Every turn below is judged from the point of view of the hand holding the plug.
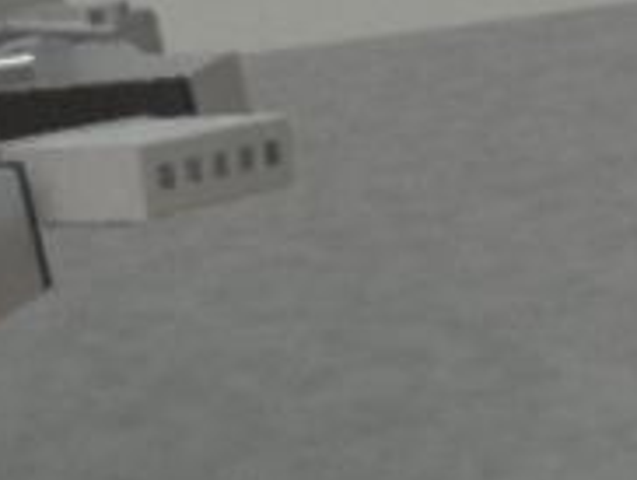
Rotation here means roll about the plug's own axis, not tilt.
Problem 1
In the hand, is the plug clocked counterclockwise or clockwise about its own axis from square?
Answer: counterclockwise
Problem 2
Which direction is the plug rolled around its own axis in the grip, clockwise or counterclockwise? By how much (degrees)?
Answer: 11° counterclockwise
